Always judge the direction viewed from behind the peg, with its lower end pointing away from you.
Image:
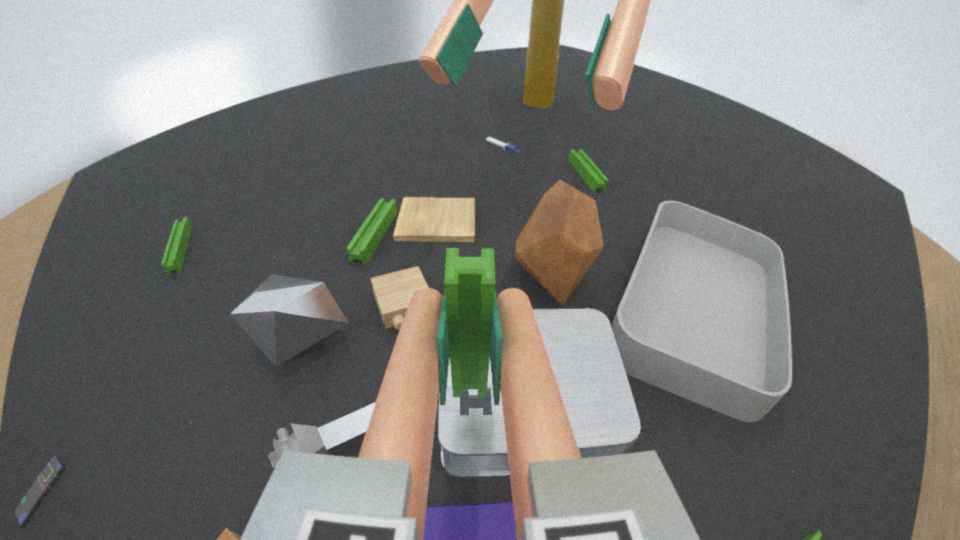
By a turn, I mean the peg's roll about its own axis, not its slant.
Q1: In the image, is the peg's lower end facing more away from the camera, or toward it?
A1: Away
